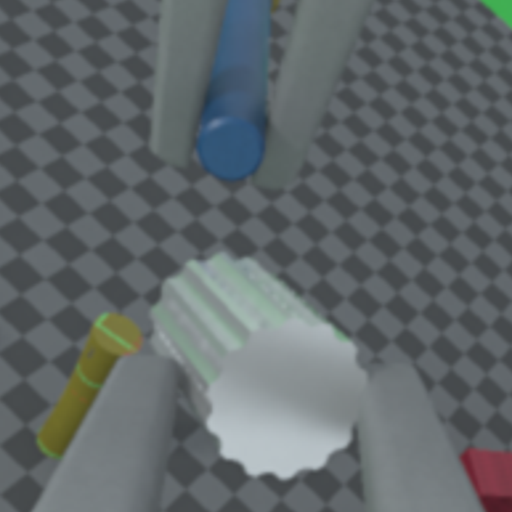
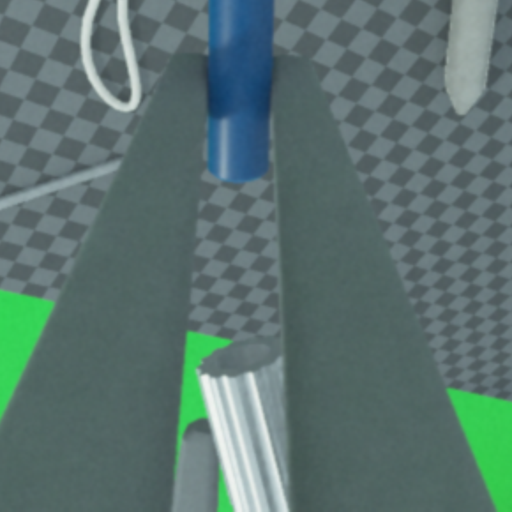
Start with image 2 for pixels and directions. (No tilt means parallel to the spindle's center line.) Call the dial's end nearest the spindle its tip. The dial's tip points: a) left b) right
a
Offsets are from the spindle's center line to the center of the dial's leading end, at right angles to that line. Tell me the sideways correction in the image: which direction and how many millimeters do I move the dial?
Left, 1.3 mm
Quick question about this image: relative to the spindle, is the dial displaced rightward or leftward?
It's displaced rightward.
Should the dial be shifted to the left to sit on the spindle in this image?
Yes
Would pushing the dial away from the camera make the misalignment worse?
Yes
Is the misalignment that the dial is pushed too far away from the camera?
Yes
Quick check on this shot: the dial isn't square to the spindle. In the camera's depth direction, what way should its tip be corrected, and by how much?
Toward the camera, 16°
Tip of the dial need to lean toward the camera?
Yes
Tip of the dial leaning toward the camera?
No
